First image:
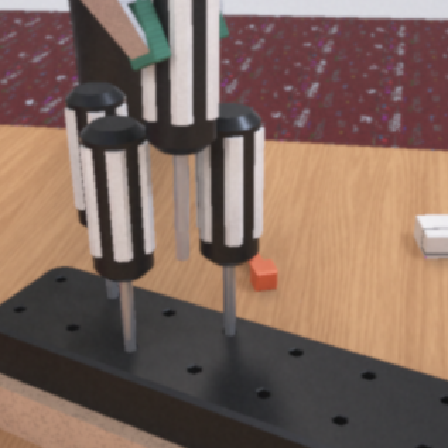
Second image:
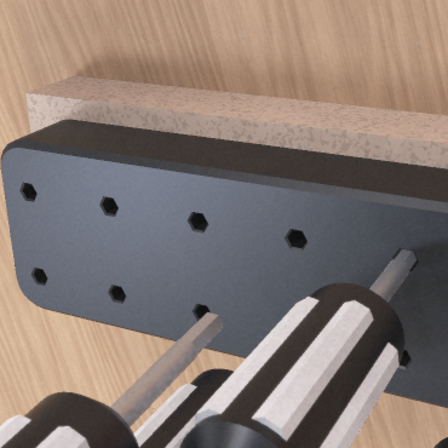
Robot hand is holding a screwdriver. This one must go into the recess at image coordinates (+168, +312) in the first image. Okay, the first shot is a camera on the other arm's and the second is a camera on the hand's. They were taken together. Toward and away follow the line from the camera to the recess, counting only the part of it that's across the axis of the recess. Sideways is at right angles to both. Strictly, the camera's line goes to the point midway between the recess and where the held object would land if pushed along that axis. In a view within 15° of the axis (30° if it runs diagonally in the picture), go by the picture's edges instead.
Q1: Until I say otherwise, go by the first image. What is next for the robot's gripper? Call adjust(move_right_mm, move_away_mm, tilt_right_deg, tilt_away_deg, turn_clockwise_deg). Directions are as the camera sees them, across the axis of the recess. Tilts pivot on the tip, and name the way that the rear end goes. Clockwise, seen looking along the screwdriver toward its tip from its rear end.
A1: adjust(-5.3, 34.4, -1, -2, -3)
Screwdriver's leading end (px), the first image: (182, 258)
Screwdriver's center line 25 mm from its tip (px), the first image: (181, 181)
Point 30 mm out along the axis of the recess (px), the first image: (165, 240)
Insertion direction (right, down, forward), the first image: [0.04, 0.87, 0.49]
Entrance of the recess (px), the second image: (399, 358)
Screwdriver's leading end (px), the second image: (213, 321)
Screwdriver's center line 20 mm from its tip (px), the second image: (155, 381)
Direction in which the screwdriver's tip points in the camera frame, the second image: [0.44, -0.40, 0.81]
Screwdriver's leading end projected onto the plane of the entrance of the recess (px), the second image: (304, 235)
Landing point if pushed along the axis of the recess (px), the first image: (187, 369)
